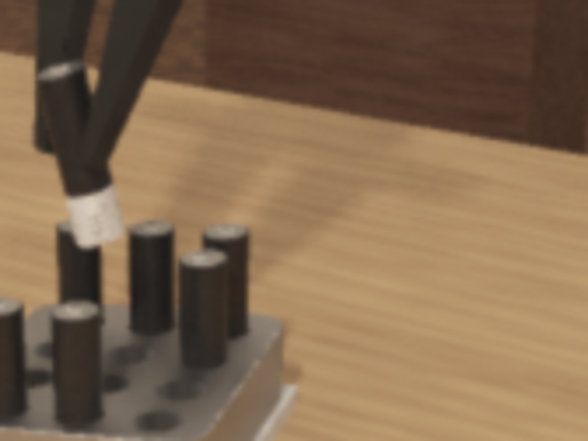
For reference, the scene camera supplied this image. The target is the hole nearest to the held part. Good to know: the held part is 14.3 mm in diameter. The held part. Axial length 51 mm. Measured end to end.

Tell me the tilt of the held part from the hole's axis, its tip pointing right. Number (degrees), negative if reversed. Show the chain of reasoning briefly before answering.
Tip at (101, 237)
50 mm back along its center line: (60, 70)
If it were straight, that would be at (96, 64)
The difference has a component of 37.1 px left
At about 3.63 px/mm, that's 37.1 / 3.63 = 10.2 mm
Its rear end leans asin(10.2 / 50) = 12° that way, so its tip points right
Final answer: 12
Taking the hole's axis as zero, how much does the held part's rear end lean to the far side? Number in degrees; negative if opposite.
1
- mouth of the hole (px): (104, 384)
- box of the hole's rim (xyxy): [79, 374, 129, 394]
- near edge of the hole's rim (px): (104, 394)
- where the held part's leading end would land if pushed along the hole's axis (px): (104, 384)
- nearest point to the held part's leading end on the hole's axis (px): (101, 237)
